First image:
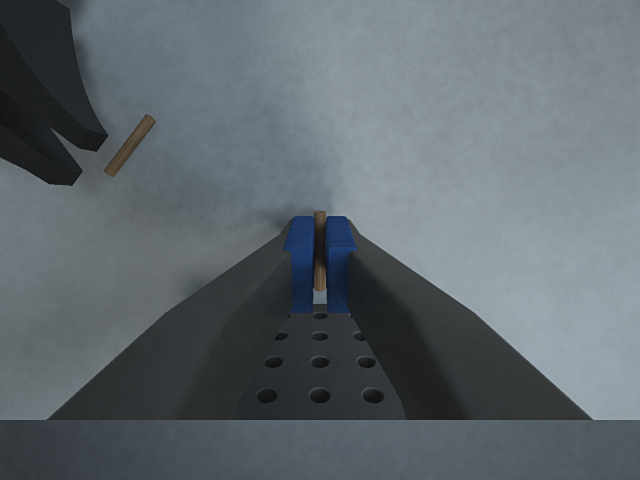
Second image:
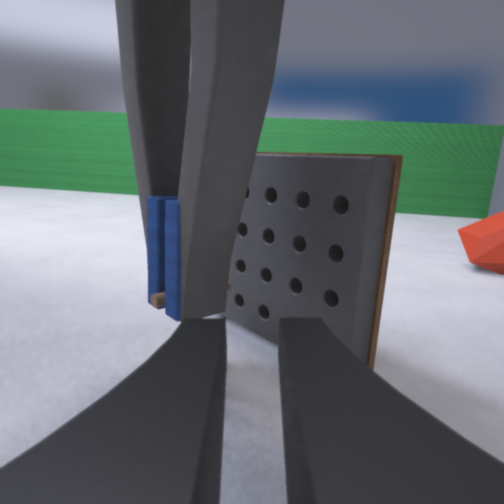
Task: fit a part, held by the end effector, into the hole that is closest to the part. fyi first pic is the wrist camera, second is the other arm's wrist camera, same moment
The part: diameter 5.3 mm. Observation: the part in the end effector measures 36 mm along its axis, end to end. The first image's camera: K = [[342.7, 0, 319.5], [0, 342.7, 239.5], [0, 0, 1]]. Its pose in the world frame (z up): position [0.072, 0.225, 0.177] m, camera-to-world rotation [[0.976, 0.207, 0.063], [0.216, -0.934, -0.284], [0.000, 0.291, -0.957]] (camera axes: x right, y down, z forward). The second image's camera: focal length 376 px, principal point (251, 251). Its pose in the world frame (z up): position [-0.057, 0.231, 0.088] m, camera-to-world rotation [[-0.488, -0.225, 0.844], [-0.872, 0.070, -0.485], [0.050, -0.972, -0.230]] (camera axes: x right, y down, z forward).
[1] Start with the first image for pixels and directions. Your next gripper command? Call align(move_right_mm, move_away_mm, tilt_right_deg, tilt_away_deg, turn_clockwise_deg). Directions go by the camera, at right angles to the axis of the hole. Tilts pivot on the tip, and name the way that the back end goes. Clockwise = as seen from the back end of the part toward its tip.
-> align(0.0, -0.6, 0, 0, 0)

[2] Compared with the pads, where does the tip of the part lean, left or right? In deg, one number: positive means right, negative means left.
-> 0

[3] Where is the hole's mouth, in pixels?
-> (319, 335)

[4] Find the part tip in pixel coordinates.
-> (320, 289)

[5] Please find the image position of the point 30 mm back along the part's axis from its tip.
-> (320, 225)

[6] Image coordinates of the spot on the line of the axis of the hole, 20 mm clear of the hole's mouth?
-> (320, 297)

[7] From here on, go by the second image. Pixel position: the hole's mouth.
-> (265, 275)

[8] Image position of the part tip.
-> (227, 285)

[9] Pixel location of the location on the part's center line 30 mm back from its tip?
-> (167, 298)

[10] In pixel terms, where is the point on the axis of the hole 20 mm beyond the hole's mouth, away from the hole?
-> (234, 282)

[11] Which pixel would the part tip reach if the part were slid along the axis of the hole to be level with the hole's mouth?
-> (265, 276)

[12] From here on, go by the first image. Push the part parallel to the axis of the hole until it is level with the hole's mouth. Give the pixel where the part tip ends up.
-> (319, 334)
